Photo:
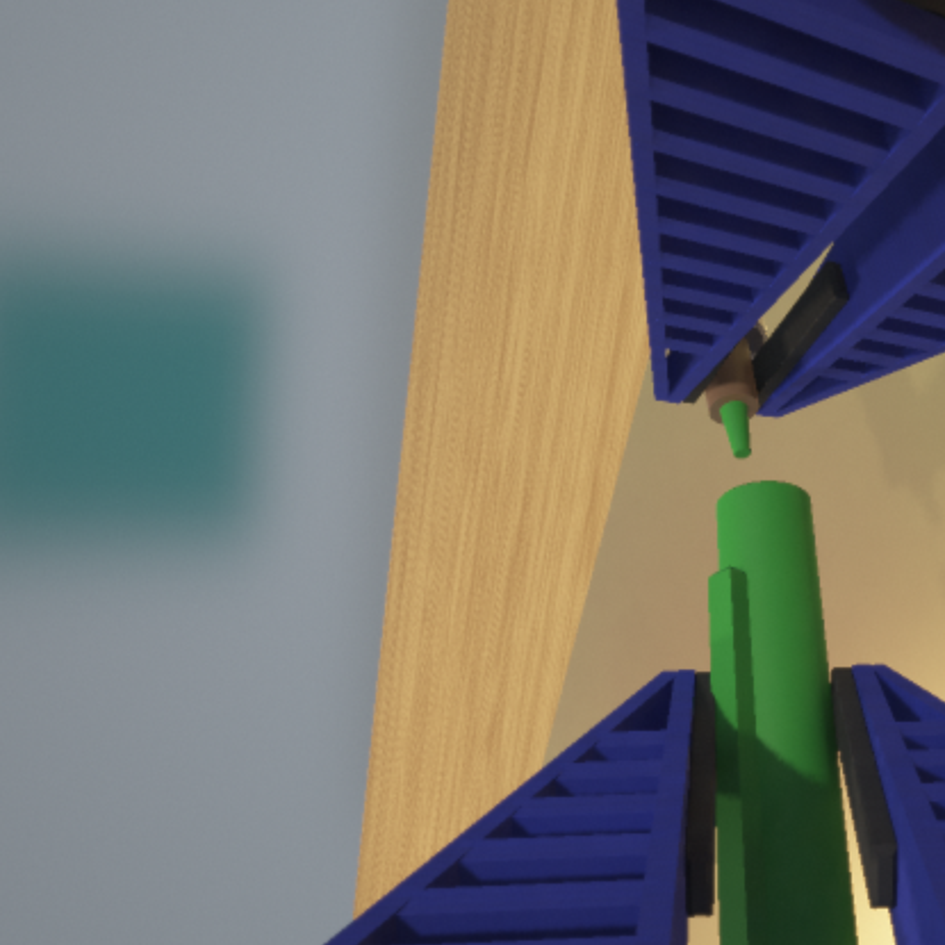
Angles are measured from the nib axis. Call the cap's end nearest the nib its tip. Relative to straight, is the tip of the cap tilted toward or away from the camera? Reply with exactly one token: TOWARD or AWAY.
TOWARD
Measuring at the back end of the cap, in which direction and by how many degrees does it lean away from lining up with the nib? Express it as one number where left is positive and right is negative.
+6°
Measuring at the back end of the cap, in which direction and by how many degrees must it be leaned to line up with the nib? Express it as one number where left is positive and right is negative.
-6°
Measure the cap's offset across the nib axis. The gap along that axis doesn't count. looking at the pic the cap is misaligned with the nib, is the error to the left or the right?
to the right
